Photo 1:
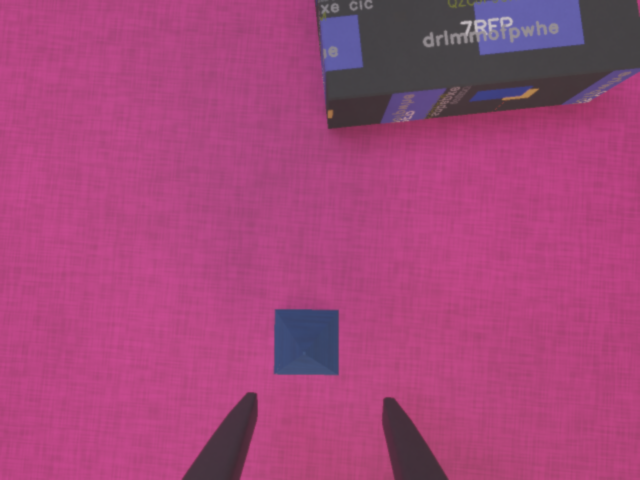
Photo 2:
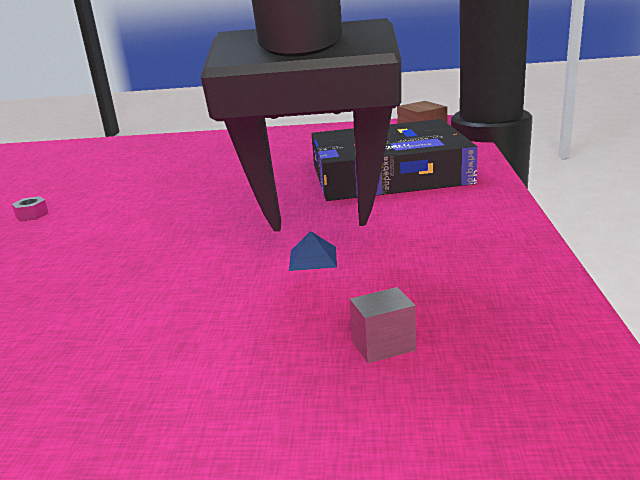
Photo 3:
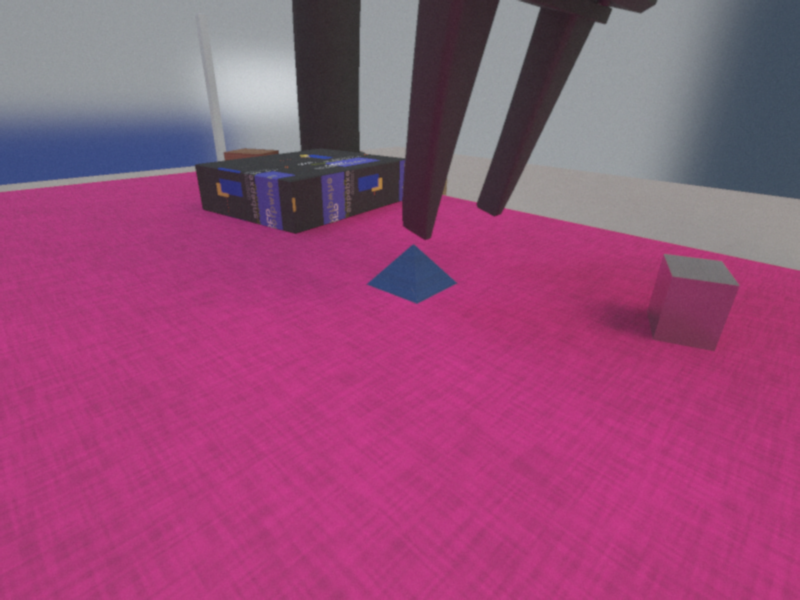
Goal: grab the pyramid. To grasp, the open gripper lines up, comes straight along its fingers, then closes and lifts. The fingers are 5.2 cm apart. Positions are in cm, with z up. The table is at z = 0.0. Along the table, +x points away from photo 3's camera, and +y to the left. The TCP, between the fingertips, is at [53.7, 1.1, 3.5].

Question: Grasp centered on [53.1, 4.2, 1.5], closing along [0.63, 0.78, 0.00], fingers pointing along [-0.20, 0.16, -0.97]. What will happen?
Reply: The fingers miss it, and close on air.
